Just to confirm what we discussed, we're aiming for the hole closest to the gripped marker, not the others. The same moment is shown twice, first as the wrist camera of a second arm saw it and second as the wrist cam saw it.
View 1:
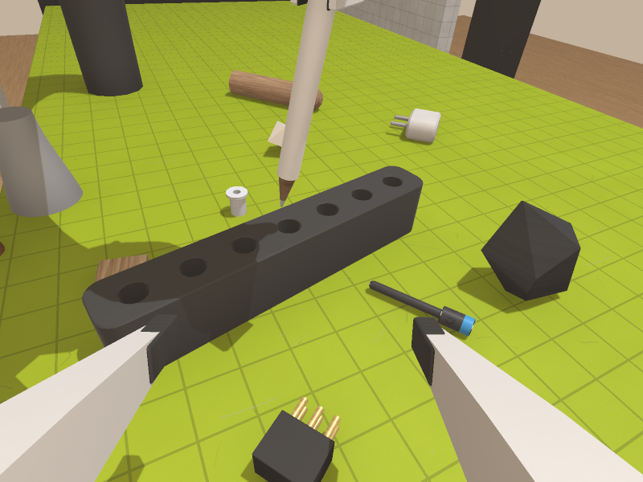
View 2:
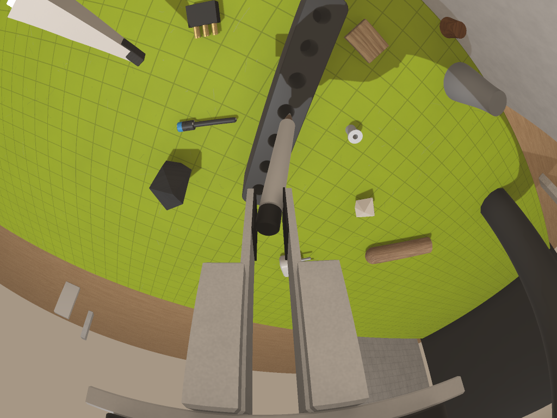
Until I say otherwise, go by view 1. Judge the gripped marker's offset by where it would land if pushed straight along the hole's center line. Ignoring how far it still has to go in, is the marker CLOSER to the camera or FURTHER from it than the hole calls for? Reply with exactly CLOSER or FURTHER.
CLOSER
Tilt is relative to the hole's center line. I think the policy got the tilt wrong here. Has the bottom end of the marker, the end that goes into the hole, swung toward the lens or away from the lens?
away
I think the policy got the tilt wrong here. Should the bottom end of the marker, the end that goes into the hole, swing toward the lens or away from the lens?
toward
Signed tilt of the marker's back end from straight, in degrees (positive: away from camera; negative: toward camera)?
-2°
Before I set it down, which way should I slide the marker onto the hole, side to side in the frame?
Right
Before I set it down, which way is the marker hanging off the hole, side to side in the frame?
Left
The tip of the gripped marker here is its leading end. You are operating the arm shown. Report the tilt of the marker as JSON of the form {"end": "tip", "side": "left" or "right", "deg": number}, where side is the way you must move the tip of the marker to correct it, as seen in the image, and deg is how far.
{"end": "tip", "side": "right", "deg": 10}
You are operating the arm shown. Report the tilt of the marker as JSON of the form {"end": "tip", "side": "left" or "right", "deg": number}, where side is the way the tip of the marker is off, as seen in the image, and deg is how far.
{"end": "tip", "side": "left", "deg": 10}
